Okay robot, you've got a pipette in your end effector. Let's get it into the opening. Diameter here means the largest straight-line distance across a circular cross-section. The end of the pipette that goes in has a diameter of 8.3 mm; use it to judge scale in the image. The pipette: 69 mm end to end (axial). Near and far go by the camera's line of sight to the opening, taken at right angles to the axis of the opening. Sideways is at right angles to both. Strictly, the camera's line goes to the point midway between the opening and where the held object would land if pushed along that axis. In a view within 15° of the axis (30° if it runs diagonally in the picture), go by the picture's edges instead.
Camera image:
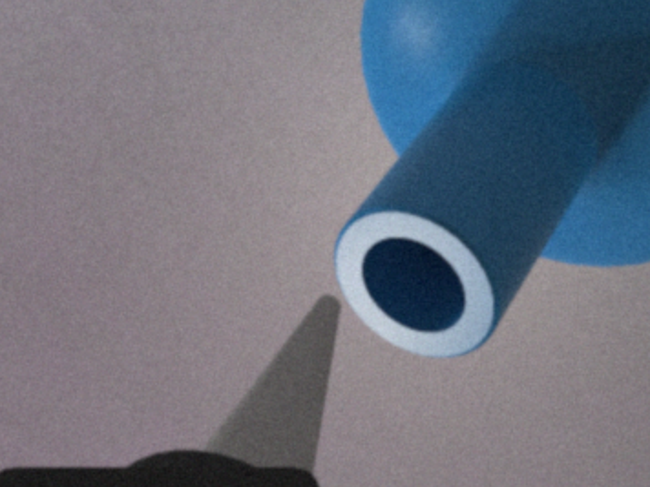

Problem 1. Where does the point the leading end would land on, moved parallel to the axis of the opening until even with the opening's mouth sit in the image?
(416, 190)
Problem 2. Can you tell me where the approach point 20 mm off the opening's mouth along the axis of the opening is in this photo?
(298, 447)
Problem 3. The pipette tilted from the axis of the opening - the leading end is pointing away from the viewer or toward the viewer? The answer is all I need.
away
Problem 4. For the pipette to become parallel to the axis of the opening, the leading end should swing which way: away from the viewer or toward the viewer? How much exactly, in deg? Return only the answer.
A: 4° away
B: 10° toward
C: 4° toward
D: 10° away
B
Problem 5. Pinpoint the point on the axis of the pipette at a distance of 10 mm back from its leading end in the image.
(291, 391)
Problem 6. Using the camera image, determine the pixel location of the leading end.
(329, 305)
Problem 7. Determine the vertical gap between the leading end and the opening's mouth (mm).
15
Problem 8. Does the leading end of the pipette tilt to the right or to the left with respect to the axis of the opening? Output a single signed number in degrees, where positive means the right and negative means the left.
-8
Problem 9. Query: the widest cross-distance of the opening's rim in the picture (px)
116
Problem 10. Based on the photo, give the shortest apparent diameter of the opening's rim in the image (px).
82
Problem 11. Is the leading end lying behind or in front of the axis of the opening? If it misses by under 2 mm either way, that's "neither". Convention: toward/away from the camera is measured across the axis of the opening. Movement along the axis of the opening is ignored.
in front
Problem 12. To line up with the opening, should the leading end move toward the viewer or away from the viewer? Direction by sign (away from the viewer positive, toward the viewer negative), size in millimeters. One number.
8
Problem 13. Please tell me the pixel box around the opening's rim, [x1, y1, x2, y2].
[361, 236, 466, 332]
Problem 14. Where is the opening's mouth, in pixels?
(412, 285)
